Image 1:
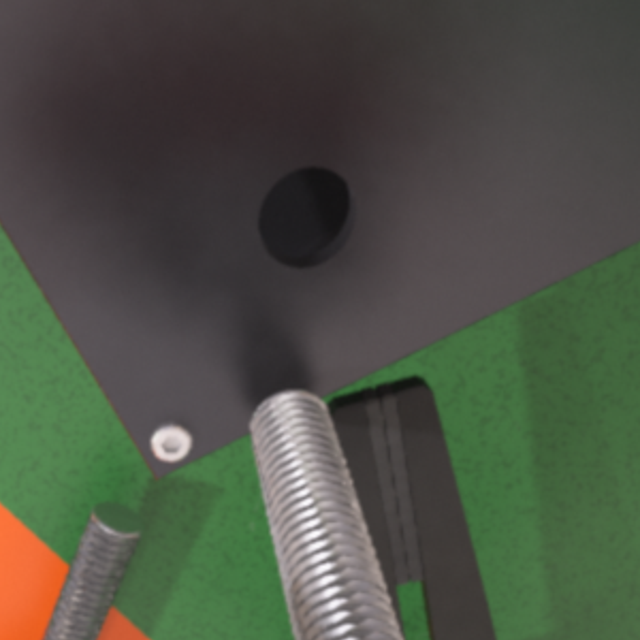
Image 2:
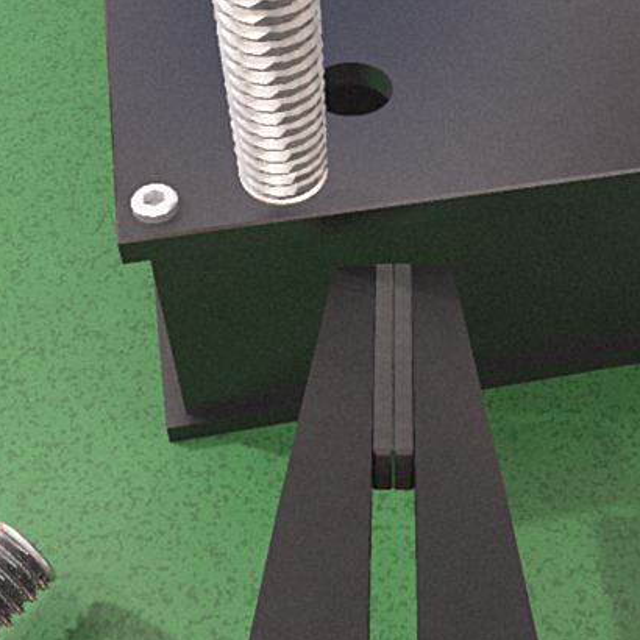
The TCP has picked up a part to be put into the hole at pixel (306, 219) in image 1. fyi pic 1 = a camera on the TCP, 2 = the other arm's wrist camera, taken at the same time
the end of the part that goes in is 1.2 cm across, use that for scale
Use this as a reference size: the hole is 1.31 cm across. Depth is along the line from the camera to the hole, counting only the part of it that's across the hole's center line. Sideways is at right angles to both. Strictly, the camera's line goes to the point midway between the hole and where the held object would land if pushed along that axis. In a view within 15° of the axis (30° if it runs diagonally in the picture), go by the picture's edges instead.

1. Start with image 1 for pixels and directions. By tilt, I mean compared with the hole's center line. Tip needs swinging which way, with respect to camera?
Away from the camera.
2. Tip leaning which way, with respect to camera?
Toward the camera.
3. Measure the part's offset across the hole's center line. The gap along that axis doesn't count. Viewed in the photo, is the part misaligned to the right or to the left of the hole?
Left
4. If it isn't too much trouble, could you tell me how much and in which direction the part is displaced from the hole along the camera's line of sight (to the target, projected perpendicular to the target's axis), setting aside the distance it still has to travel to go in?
24.4 mm away from the camera
